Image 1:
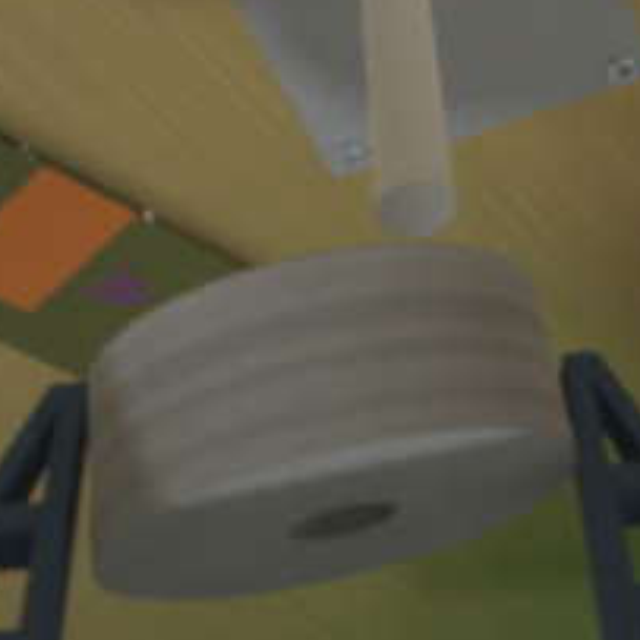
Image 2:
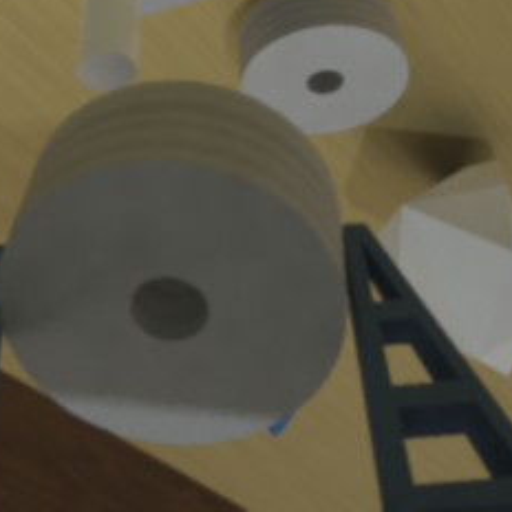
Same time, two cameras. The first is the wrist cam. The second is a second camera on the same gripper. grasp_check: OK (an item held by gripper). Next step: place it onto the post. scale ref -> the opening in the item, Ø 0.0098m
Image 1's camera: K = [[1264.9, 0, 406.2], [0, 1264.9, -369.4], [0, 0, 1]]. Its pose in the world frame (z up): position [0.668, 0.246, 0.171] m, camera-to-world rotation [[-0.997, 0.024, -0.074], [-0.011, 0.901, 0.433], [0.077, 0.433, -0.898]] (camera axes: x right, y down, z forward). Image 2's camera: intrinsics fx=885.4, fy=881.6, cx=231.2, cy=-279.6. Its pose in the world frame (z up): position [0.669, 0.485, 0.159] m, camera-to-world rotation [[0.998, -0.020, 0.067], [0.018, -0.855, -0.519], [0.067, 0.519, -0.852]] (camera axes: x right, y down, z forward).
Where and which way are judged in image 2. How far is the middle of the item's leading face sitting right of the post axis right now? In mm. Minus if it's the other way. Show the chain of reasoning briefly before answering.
Leading end at x=183, y=213, post at x=106, y=71
Gap along the axis ≈ 19.3 mm
Pushed straight on, it lands at x=180, y=92
Its miss has a component of 74.5 px right
Scale that way ≈ 6.46 px/mm
Offset = 74.5 / 6.46 = 11.5 mm
Answer: 11.5
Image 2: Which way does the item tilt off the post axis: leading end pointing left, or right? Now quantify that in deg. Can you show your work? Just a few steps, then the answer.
Leading end at x=183, y=213
10 mm back along its center line: x=174, y=274
If it were straight, that would be at x=185, y=289
The difference has a component of 11.3 px left
At about 7.78 px/mm, that's 11.3 / 7.78 = 1.5 mm
Its tail end leans asin(1.5 / 10) = 9° that way, so its leading end points right
Answer: 9° right
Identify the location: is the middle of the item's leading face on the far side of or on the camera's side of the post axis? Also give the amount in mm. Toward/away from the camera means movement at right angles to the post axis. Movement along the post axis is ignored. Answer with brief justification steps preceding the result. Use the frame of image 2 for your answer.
Image 2: leading end at x=183, y=213, post at x=106, y=71
Image 1: leading end at x=317, y=341, post at x=416, y=209
Let g be the gap along the axis, d the offset away from image 2's camera, and s the offset to the right in image 2
s ≈ 11.5 mm
In image 2 it looks 18.2 mm out along the axis: 0.8 g + 0.6 d - 0.03 s = 18.2
In image 1 it looks 10.6 mm out along the axis: 0.77 g - 0.63 d - 0.08 s = 10.6
Solving: g = 19.2 mm, d = 5.2 mm
Answer: 5.2 mm to the far side
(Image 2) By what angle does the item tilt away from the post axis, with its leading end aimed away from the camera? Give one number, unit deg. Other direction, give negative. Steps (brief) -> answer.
If it were straight, the item would be seen about 60° from end-on
It's seen about 44° from end-on
Its tail end leans 60 - 44 = 16° towards the camera, so its leading end points away from the camera
Answer: 16
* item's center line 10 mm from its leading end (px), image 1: x=334, y=457
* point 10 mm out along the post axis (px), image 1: x=423, y=288
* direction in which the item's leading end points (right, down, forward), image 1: [-0.20, -0.67, 0.72]
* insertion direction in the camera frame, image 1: [-0.08, -0.43, 0.90]
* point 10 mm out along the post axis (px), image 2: x=103, y=131
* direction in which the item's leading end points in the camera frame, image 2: [0.06, -0.25, 0.97]
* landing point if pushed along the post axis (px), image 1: x=315, y=178
